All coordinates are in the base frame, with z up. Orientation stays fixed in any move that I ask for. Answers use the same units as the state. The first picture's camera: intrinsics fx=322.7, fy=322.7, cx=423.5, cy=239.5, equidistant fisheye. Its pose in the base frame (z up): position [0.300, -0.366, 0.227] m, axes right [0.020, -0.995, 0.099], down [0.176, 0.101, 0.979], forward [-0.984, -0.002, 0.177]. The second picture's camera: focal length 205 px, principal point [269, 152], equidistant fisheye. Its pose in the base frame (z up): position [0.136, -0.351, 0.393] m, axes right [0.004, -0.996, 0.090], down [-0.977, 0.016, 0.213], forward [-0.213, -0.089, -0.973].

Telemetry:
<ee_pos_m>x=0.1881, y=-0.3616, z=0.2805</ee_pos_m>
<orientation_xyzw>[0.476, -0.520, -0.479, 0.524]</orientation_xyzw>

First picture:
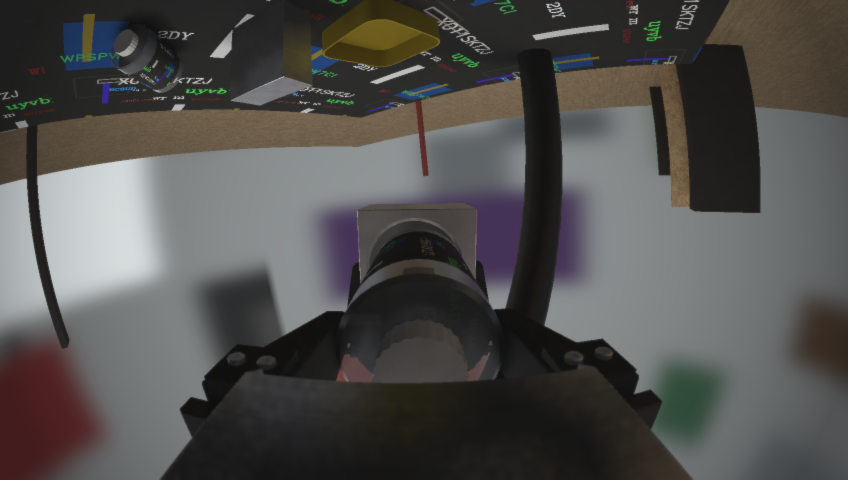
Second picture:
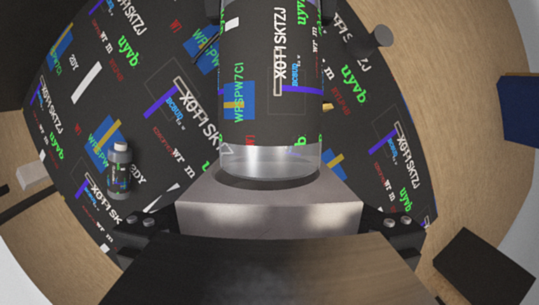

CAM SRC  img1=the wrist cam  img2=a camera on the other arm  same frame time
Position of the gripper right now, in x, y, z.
x=0.1881, y=-0.3616, z=0.2805
